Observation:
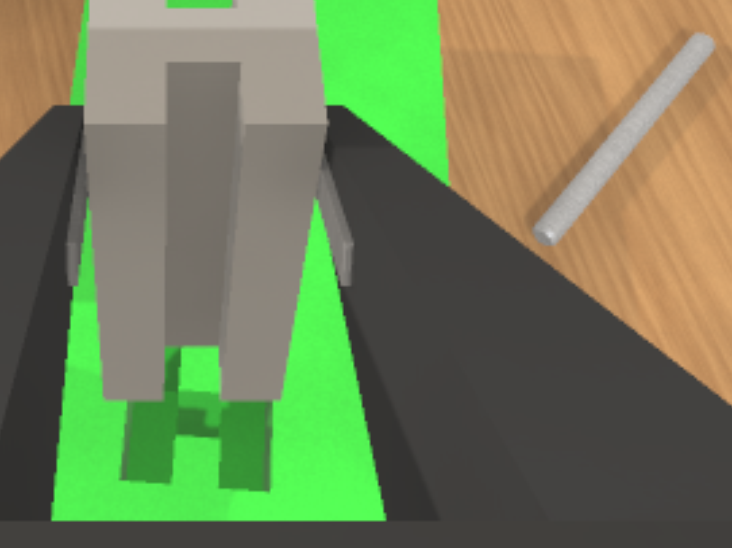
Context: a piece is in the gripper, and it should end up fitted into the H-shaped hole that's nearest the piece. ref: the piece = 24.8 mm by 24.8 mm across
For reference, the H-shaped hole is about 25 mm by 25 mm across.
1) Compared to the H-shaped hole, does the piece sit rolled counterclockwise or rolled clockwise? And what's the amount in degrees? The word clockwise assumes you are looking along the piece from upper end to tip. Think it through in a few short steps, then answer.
Across its tip, its midline runs from (105, 323) to (275, 323)
Matched to the H-shaped hole, that would run from (106, 317) to (275, 328)
So it's rolled about 5° counterclockwise
Final answer: counterclockwise, 5°

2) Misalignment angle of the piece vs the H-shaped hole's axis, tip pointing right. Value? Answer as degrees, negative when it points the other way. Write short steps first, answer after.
Tip at (190, 323)
50 mm back along its center line: (199, 103)
If it were straight, that would be at (200, 131)
The difference has a component of 2.7 px left
At about 8.77 px/mm, that's 2.7 / 8.77 = 0.3 mm
Its upper end leans asin(0.3 / 50) = 0° that way
Final answer: 0

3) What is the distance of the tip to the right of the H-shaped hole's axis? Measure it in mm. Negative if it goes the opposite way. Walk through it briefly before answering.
Tip at (190, 323), H-shaped hole at (199, 413)
Gap along the axis ≈ 37.3 mm
Pushed straight in, it lands at (185, 417)
Its miss has a component of 13.3 px left
Scale that way ≈ 5.86 px/mm
Offset = 13.3 / 5.86 = 2.3 mm
Final answer: -2.3

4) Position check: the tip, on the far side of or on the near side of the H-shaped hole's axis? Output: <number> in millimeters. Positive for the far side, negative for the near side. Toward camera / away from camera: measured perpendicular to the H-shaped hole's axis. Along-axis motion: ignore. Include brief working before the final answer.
Tip at (190, 323), H-shaped hole at (199, 413)
Gap along the axis ≈ 37.3 mm
Pushed straight in, it lands at (185, 417)
Its miss has a component of 5.0 px to the near side
Scale that way ≈ 5.62 px/mm
Offset = 5.0 / 5.62 = 0.9 mm
Final answer: -0.9

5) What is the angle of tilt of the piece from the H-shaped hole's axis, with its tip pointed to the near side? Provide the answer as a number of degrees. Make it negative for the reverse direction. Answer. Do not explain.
4

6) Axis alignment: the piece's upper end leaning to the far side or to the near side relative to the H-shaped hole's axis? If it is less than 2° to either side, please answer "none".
far side

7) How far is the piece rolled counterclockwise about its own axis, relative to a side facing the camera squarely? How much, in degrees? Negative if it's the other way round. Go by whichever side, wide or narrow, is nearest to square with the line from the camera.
3
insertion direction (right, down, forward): [0.00, 0.58, 0.82]
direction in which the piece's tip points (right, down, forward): [0.00, 0.64, 0.77]
